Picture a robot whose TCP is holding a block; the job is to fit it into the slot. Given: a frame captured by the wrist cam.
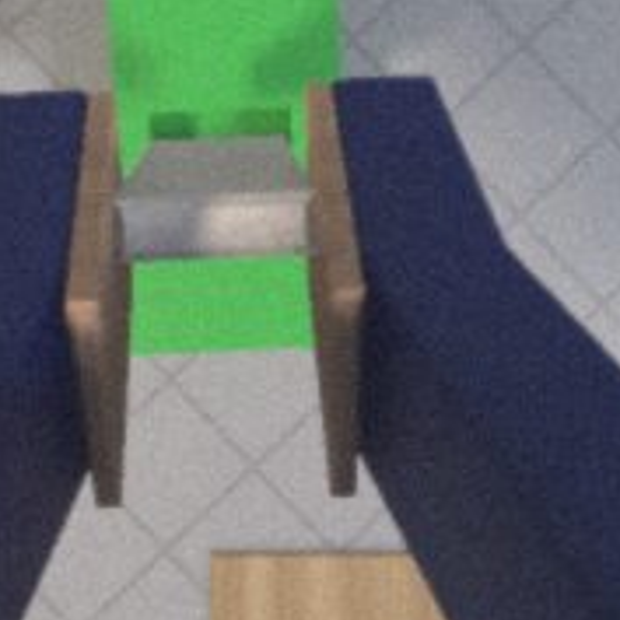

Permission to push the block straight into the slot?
Yes. It's lined up and straight, so slide it straight in.
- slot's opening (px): (220, 142)
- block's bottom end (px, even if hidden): (218, 158)
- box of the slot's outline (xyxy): [148, 107, 293, 177]
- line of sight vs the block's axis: 6 degrees
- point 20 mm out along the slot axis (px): (220, 155)
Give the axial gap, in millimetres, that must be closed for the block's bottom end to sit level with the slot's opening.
Hard to tell when looking along the axis: probably 8 to 27 mm. A side view would help.
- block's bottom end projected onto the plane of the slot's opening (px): (219, 143)
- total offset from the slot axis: 0.2 mm
